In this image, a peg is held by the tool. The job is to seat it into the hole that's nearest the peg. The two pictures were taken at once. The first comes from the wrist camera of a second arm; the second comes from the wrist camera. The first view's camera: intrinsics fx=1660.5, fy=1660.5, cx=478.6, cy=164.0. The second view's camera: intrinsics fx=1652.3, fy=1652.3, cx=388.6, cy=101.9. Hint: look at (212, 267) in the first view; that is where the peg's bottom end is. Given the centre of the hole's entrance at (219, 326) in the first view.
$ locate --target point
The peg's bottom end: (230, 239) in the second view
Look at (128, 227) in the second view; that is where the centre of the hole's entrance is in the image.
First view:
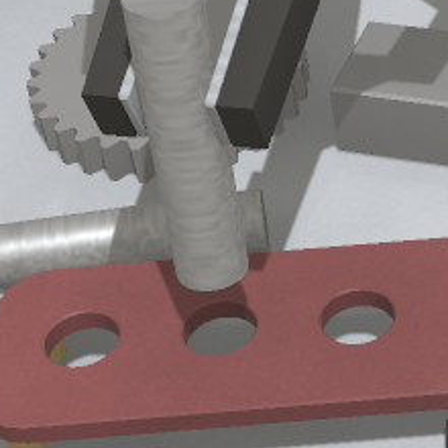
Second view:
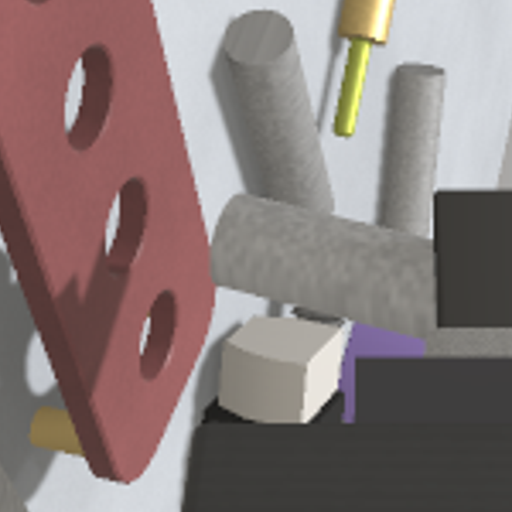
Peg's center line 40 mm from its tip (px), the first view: (168, 31)
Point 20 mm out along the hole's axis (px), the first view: (196, 228)
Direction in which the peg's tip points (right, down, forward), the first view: [0.05, 0.81, 0.59]
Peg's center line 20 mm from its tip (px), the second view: (399, 282)
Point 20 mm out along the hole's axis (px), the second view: (295, 259)
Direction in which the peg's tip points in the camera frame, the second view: [-0.93, -0.20, 0.31]
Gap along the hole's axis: 12.4 mm
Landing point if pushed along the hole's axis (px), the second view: (127, 219)
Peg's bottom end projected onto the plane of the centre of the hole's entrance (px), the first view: (225, 327)

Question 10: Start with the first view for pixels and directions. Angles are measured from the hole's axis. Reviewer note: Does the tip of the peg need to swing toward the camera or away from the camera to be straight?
The tip needs to swing 4° away from the camera.

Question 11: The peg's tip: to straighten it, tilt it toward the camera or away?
Away, by 4°.

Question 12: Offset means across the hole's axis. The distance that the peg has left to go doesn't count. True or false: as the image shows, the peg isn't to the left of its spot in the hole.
True

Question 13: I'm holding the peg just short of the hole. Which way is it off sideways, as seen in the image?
Right.

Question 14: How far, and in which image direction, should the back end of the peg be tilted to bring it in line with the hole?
2° to the left

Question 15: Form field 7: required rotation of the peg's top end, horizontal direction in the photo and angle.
Left, 2°

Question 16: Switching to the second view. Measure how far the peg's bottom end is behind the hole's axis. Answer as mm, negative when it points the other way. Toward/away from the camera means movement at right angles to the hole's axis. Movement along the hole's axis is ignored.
-0.7

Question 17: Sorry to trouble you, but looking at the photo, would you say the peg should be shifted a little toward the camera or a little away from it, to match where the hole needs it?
away

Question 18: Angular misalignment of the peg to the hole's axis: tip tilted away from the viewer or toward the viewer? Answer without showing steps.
Away

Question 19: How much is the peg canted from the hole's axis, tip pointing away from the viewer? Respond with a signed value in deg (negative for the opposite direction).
3

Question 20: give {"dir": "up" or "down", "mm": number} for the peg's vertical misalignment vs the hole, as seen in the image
{"dir": "up", "mm": 0.8}

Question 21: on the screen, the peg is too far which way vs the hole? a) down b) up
b
